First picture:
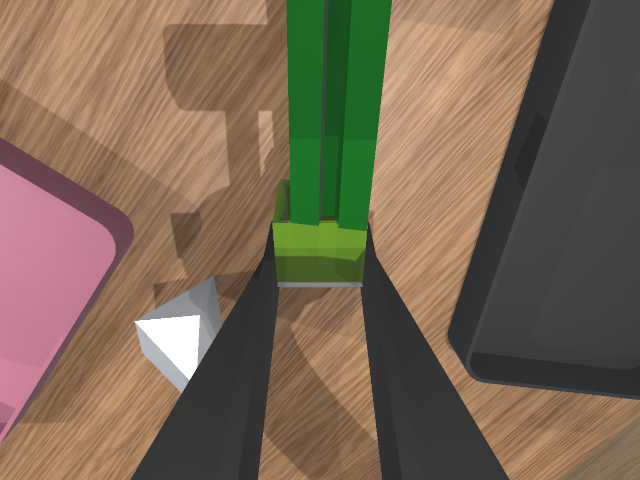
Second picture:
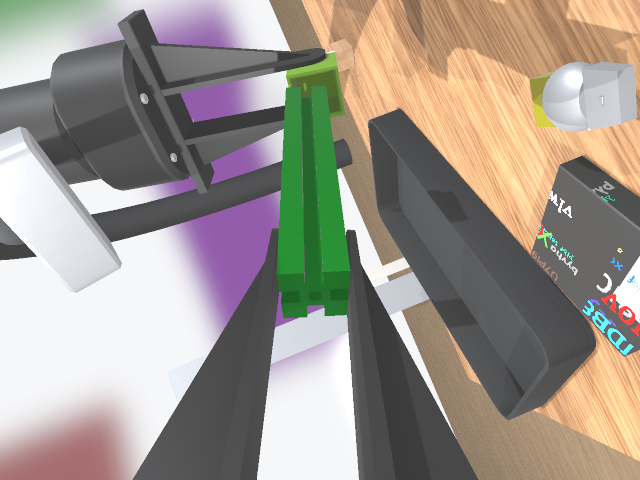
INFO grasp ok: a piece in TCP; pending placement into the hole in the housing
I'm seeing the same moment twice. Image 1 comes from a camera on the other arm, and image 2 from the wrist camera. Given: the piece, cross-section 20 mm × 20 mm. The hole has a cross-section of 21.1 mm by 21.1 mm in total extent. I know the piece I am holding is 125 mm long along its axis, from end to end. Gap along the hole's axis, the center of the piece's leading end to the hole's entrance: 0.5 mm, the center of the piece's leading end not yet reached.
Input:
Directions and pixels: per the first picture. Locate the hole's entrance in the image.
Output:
(319, 199)
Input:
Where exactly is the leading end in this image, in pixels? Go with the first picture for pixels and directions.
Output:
(333, 208)
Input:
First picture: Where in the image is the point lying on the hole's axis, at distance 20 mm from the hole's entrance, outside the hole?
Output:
(319, 133)
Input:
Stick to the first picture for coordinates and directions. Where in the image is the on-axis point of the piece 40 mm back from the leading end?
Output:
(341, 53)
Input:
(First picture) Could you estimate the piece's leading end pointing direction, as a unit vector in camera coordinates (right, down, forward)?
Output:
[-0.02, 0.82, 0.57]
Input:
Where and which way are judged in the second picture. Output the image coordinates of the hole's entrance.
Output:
(316, 96)
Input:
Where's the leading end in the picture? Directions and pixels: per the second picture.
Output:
(306, 105)
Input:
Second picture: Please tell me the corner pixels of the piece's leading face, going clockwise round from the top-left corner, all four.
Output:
(285, 87), (325, 85), (326, 123), (289, 124)
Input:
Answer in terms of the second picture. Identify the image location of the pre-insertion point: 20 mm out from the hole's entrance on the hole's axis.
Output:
(317, 113)
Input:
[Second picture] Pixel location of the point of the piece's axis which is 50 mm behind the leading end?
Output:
(309, 157)
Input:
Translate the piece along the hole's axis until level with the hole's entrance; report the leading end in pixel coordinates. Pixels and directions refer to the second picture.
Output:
(306, 105)
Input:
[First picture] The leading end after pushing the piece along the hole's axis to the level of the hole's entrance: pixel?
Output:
(333, 209)
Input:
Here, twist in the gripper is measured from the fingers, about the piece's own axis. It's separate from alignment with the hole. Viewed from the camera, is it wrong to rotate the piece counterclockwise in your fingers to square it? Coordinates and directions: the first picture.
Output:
Yes
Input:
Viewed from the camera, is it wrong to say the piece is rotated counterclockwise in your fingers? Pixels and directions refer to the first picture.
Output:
No
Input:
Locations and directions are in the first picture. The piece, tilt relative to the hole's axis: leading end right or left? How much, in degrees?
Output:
Left, 1 deg
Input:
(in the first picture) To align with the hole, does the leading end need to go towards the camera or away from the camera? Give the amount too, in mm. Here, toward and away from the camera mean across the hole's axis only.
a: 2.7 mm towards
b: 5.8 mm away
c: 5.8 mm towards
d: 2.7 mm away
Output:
b
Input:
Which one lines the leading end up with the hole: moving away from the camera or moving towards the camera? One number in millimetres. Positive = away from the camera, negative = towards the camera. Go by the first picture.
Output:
+5.8
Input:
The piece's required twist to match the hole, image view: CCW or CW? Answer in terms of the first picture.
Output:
CCW
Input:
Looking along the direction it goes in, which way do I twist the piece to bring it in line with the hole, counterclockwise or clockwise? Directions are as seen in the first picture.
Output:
Twist it 9° counterclockwise.
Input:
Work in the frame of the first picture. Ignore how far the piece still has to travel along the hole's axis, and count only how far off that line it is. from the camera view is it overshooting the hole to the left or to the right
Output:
to the right
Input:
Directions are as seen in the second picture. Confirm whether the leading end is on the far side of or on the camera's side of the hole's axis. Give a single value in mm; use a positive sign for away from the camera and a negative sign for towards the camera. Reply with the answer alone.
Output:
+4.8
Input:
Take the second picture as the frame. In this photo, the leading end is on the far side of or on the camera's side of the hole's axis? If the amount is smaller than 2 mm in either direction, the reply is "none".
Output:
Far side
